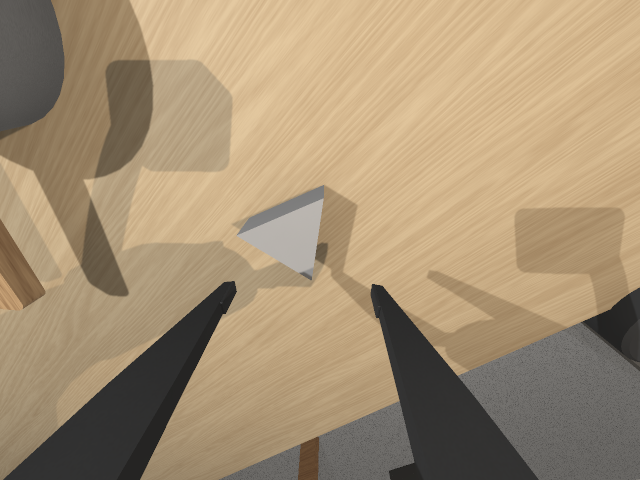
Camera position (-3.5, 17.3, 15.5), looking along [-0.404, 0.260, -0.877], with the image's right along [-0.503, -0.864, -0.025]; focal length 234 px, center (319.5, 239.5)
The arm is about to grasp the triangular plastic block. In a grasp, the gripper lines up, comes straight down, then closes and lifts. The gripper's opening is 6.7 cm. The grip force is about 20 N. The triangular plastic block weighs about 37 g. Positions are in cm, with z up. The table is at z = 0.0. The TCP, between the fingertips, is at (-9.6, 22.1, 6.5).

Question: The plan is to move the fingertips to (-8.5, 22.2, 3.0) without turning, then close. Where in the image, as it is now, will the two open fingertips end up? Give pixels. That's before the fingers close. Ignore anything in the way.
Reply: (242, 238) and (352, 240)

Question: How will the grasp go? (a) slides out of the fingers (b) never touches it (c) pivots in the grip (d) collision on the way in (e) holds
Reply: b
